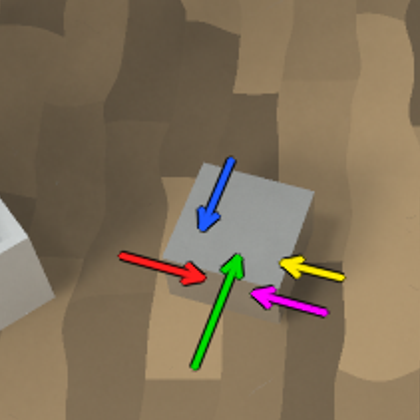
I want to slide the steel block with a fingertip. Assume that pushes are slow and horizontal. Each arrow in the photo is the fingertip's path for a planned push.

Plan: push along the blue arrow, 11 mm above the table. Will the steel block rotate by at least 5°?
Yes
